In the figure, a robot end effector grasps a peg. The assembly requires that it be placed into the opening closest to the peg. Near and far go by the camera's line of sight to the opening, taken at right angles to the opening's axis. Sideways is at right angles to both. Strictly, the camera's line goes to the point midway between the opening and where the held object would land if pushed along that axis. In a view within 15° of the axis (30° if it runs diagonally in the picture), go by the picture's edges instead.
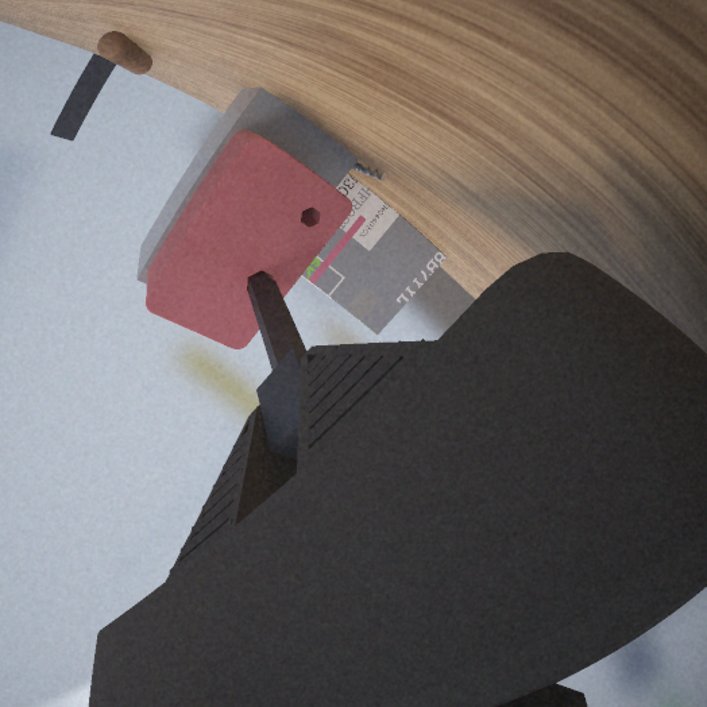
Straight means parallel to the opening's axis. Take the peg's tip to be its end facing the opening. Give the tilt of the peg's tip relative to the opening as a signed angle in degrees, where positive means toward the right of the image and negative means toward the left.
+2°
